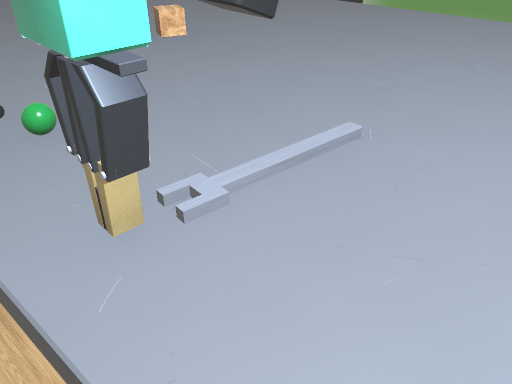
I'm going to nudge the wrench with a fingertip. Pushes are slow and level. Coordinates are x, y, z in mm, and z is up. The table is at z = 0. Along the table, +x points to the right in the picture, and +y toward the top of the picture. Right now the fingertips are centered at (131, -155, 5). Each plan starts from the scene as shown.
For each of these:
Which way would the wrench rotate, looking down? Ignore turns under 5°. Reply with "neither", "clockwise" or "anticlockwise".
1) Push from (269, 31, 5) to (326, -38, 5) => clockwise
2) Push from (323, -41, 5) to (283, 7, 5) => anticlockwise
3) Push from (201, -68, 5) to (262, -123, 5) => anticlockwise
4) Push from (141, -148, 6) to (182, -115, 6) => neither
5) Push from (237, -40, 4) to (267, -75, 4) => clockwise
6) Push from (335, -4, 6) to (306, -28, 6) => neither
